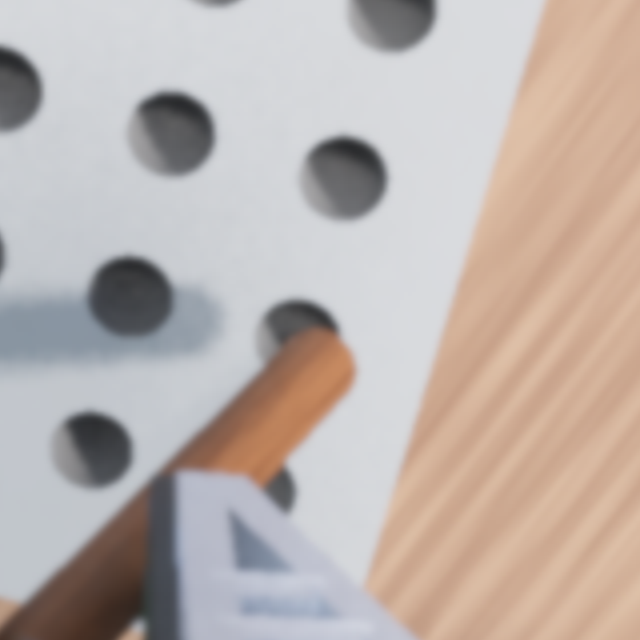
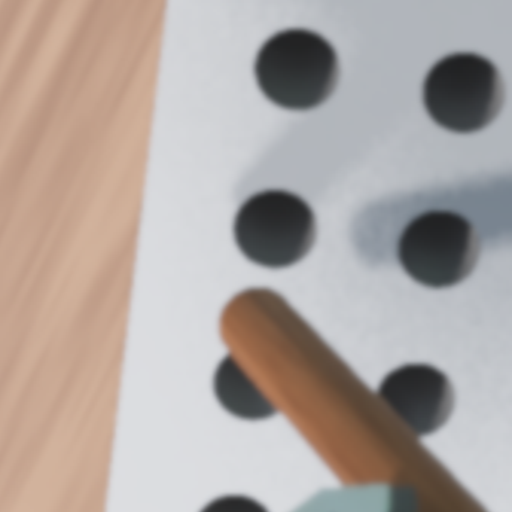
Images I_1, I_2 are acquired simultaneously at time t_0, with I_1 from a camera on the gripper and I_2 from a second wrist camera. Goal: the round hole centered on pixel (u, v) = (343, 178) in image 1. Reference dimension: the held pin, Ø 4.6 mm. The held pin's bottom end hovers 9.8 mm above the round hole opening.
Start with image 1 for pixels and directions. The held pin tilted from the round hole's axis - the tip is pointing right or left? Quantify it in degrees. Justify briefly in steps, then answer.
Tip at (322, 363)
30 mm back along its center line: (137, 555)
If it were straight, that would be at (302, 594)
The difference has a component of 168.2 px left
At about 20.08 px/mm, that's 168.2 / 20.08 = 8.4 mm
Its back end leans asin(8.4 / 30) = 16° that way, so its tip points right
=> Right, 16°
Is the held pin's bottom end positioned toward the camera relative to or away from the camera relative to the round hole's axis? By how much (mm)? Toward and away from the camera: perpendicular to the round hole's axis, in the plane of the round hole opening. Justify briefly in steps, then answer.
Image 1: tip at (322, 363), round hole at (343, 178)
Image 2: tip at (252, 319), round hole at (254, 382)
Let g be the gap along the axis, d the offset away from image 1's camera, and s the offset to the right in image 1
s ≈ -0.3 mm
In image 1 it looks 10.5 mm out along the axis: 0.32 g + 0.95 d = 10.5
In image 2 it looks -3.8 mm out along the axis: 0.35 g - 0.94 d + 0.05 s = -3.8
Solving: g = 9.9 mm, d = 7.7 mm
=> Away, 7.7 mm
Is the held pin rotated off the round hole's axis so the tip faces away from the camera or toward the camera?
Away
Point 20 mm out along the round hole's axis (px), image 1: (333, 302)
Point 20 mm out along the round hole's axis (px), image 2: (255, 505)
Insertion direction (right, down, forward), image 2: [-0.19, -0.32, 0.93]
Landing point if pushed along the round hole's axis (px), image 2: (251, 269)
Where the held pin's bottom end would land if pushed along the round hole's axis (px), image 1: (327, 302)
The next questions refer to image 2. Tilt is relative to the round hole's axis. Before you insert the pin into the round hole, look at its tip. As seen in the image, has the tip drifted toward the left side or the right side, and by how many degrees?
The left side, 16 degrees
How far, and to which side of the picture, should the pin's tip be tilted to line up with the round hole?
16° to the right
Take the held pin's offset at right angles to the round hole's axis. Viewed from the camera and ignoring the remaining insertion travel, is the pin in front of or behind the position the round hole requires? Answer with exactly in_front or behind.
in_front
